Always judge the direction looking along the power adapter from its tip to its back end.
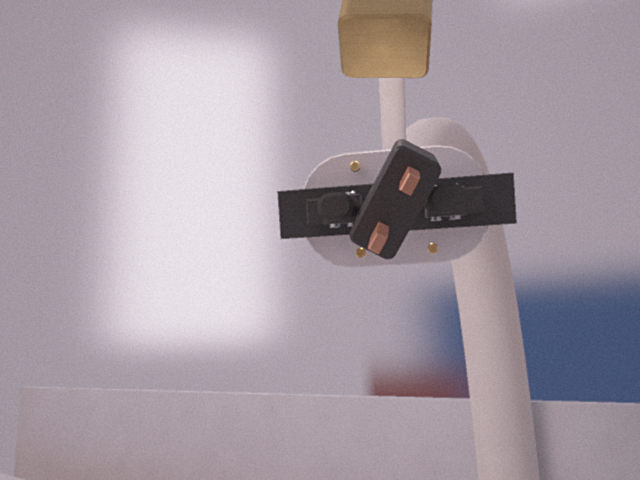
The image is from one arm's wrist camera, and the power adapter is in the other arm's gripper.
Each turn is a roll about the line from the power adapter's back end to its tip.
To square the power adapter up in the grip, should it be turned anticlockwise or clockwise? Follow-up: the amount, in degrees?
31.7 degrees anticlockwise
